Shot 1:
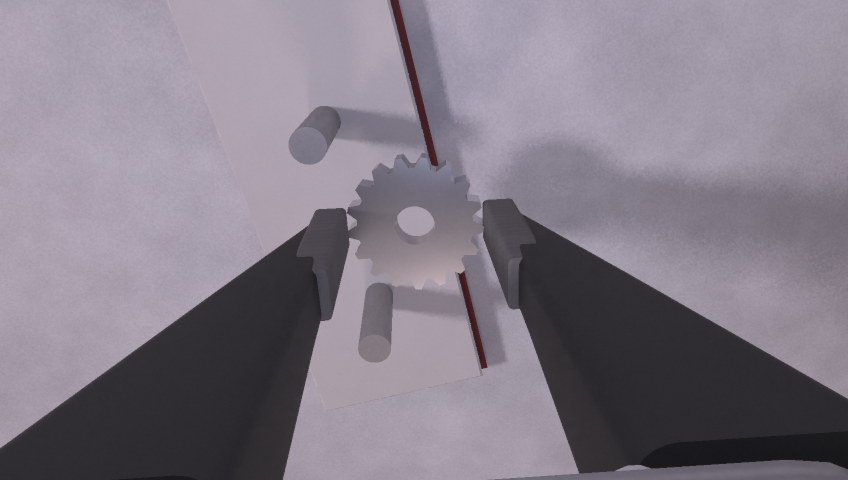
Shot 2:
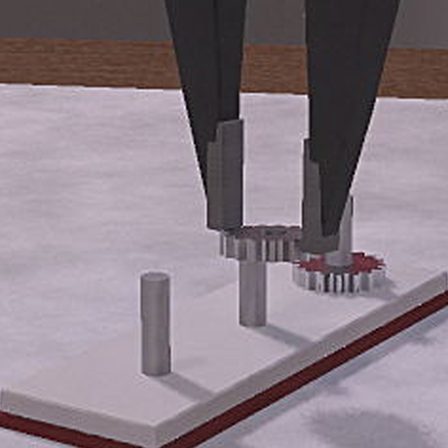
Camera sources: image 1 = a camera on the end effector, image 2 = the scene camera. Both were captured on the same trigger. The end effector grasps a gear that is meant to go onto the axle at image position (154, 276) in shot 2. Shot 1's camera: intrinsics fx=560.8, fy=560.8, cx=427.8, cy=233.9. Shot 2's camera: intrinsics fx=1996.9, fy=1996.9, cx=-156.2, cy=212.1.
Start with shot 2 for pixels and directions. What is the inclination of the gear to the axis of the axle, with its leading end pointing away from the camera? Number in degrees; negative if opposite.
-6

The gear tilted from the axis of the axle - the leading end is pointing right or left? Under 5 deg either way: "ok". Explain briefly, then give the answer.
Leading end at (271, 253)
10 mm back along its center line: (271, 225)
If it were straight, that would be at (271, 225)
The difference has a component of 0.2 px right
At about 2.98 px/mm, that's 0.2 / 2.98 = 0.1 mm
Its rear end leans asin(0.1 / 10) = 1° that way, so its leading end points left
=> ok

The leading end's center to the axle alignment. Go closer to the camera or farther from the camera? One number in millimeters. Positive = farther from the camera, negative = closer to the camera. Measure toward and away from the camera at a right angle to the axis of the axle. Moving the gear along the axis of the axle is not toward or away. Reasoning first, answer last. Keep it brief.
Shot 2: leading end at (271, 253), axle at (154, 276)
Shot 1: leading end at (416, 218), axle at (374, 348)
Let g be the gap along the axis, d the offset away from shot 2's camera, and s the offset to the right in shot 2
s ≈ 39.1 mm
In shot 2 it looks 7.5 mm out along the axis: 0.96 g + 0.29 d - 0.01 s = 7.5
In shot 1 it looks 8.1 mm across the axis (right is positive): -0.79 d + 0.62 s = 8.1
Solving: g = 2.0 mm, d = 20.4 mm
=> -20.4
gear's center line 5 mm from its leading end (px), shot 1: (415, 223)
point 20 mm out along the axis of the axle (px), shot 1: (370, 391)
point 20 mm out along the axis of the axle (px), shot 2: (154, 219)
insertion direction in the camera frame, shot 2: [0.05, 0.97, 0.25]
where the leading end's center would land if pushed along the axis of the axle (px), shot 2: (271, 259)
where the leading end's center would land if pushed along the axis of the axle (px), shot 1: (416, 215)
